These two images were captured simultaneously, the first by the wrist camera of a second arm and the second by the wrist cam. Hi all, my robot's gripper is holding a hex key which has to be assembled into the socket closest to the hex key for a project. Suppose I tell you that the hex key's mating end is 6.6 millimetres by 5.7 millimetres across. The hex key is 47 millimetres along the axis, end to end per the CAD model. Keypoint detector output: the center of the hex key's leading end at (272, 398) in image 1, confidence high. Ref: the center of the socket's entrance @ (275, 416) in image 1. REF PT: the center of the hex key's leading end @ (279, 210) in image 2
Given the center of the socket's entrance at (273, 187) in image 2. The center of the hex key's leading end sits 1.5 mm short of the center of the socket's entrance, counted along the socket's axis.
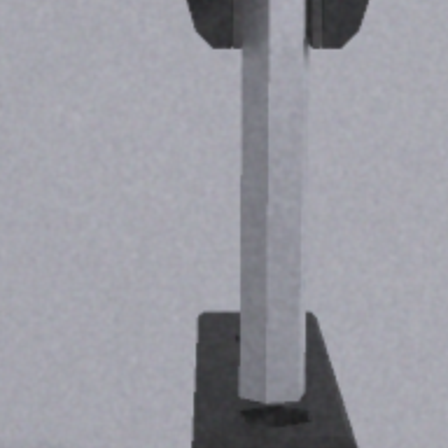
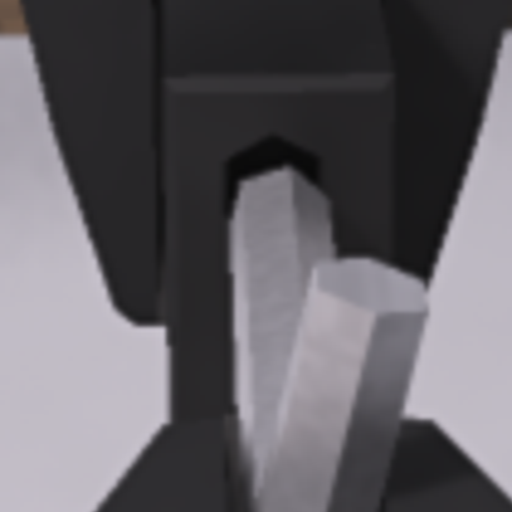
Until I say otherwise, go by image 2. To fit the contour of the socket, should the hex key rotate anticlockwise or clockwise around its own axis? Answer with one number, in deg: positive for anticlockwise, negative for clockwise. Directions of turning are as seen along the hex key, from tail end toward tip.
+13
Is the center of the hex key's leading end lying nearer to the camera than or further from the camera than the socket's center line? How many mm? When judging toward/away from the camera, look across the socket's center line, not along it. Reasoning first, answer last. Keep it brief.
Image 2: tip at (279, 210), socket at (273, 187)
Image 1: tip at (272, 398), socket at (275, 416)
Let g be the gap along the axis, d the offset away from image 2's camera, and s the offset to the right in image 2
s ≈ 0.3 mm
In image 2 it looks 1.5 mm out along the axis: 0.39 g + 0.92 d = 1.5
In image 1 it looks 1.7 mm out along the axis: 0.96 g + 0.28 d - 0.03 s = 1.7
Solving: g = 1.5 mm, d = 1.0 mm
=> further, 1.0 mm
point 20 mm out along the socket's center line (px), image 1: (277, 207)
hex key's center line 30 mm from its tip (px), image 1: (275, 81)
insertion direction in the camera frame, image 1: [0.00, 0.98, 0.19]
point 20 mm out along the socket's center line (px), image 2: (283, 320)
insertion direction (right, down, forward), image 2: [-0.02, -0.27, 0.96]
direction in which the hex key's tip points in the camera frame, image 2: [-0.02, -0.28, 0.96]
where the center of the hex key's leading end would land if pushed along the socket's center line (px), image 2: (278, 201)
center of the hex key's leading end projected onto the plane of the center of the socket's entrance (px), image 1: (272, 413)
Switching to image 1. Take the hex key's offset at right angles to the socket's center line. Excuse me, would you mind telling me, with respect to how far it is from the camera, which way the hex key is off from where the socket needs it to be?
Too far from the camera
